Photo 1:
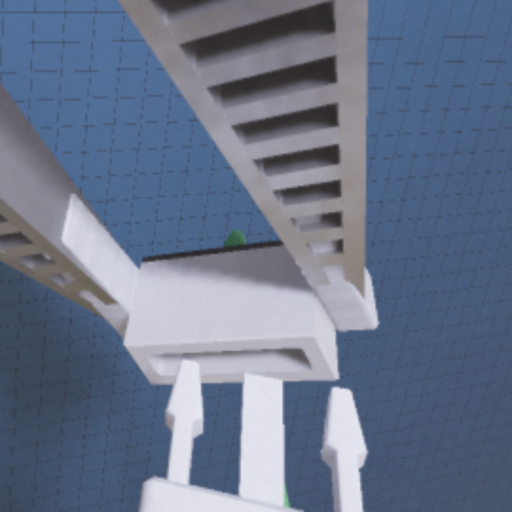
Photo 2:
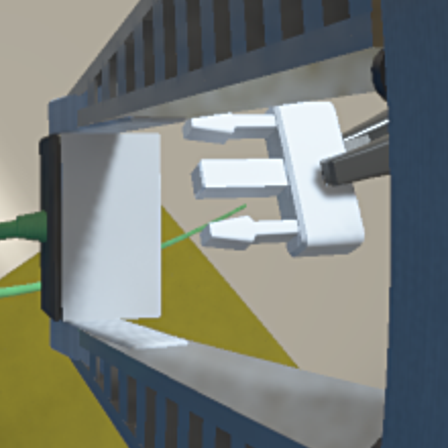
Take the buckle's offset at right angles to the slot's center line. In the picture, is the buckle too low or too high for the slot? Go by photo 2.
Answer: It's too high in the picture.
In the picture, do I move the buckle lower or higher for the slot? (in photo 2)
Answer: Move it lower in the picture.
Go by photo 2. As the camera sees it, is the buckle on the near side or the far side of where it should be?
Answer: the near side
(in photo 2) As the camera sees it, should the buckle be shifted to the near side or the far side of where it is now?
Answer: the far side
